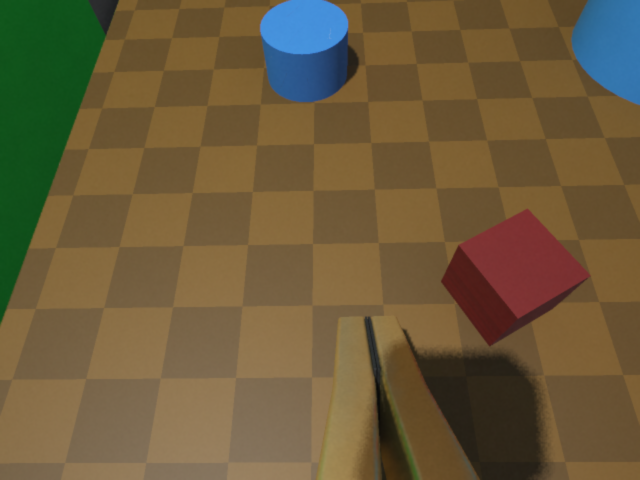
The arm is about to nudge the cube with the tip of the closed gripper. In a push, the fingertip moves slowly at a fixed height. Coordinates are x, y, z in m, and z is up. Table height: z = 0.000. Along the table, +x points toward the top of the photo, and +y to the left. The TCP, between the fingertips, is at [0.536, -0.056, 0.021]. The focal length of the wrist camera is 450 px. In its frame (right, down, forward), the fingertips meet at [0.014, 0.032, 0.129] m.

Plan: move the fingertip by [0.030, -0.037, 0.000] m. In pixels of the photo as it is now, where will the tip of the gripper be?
[480, 257]

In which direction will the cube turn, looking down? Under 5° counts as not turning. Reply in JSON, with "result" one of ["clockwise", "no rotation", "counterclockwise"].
{"result": "clockwise"}
